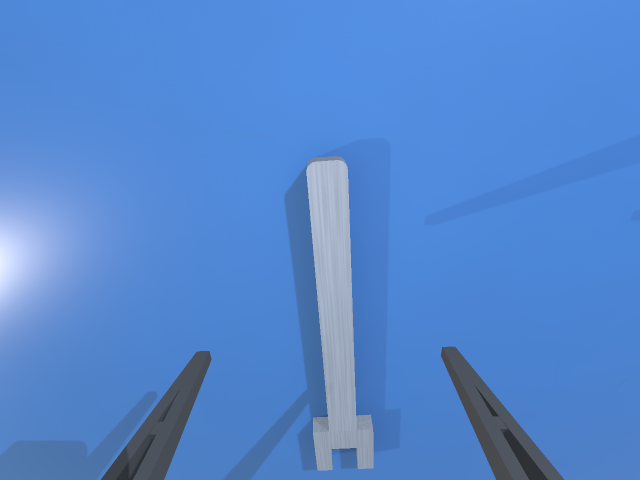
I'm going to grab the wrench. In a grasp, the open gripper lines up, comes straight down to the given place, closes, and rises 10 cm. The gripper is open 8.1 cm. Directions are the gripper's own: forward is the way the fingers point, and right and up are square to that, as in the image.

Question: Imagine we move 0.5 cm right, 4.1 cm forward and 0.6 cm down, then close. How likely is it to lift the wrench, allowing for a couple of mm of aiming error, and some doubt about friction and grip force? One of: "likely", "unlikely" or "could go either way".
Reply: likely

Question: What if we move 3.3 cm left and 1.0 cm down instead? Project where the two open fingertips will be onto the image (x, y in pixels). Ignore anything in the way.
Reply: [124, 377] and [346, 373]

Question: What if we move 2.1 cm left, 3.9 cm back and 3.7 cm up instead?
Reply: [1, 359] and [429, 351]
